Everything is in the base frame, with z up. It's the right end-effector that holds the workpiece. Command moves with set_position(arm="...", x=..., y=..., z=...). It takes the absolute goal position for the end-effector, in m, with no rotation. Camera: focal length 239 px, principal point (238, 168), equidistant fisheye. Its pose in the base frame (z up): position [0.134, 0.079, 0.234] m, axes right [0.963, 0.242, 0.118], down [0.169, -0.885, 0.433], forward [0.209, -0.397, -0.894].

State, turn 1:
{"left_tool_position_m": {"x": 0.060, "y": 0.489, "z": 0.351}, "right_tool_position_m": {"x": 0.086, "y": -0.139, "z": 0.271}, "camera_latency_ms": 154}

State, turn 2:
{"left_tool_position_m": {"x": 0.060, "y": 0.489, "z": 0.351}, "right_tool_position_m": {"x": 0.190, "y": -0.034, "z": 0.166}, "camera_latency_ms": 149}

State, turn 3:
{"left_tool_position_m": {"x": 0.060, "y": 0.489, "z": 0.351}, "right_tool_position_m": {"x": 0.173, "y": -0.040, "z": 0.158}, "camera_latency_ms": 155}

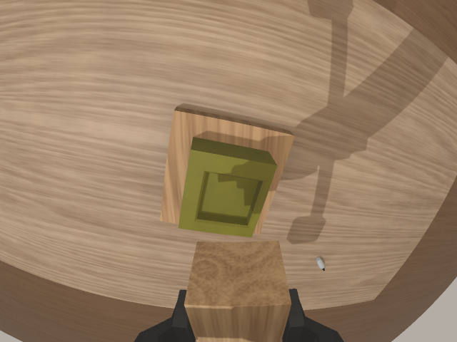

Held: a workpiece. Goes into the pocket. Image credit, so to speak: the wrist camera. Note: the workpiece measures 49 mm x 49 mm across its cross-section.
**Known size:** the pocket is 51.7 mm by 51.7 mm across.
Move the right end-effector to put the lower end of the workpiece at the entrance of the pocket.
set_position(arm="right", x=0.174, y=-0.040, z=0.078)
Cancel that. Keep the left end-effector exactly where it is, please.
set_position(arm="left", x=0.060, y=0.489, z=0.351)
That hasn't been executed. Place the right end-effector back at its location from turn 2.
set_position(arm="right", x=0.190, y=-0.034, z=0.166)
